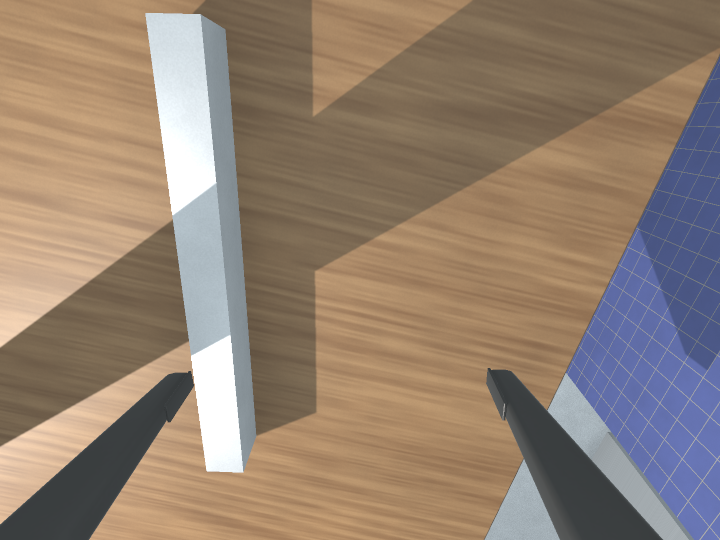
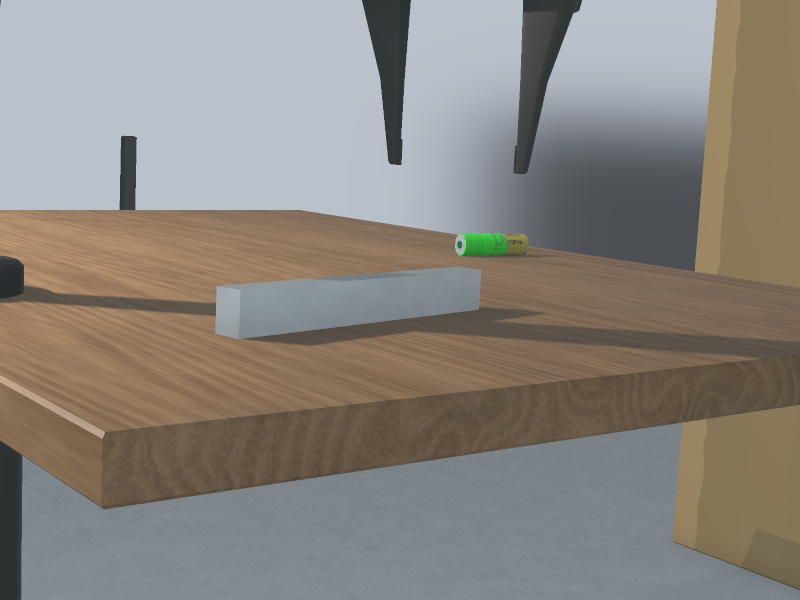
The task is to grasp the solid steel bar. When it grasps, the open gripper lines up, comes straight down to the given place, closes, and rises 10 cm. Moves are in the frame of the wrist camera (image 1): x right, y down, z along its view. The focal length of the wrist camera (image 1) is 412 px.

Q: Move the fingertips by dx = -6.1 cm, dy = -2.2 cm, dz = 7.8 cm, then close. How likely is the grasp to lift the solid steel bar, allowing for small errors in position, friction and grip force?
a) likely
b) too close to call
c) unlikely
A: a

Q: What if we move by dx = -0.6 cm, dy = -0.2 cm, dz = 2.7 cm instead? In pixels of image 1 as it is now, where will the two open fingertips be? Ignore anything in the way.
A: [208, 351] and [445, 349]

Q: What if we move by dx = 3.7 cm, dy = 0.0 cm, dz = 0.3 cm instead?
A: [325, 376] and [616, 373]
